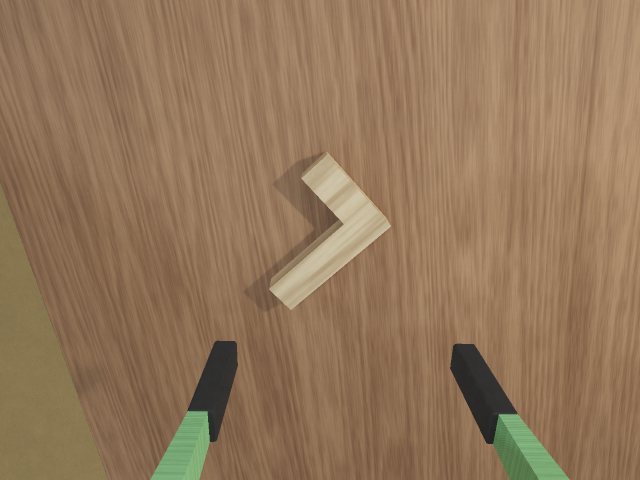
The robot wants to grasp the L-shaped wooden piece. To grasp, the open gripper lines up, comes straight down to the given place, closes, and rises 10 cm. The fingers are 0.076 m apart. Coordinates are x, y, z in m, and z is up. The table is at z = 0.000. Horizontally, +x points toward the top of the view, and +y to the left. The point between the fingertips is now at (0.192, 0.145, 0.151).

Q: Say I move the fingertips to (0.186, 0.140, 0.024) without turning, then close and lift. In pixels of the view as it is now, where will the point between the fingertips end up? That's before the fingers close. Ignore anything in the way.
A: (339, 247)

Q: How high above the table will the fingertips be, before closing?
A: 0.024 m

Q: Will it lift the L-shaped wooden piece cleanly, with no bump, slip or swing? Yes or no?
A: No
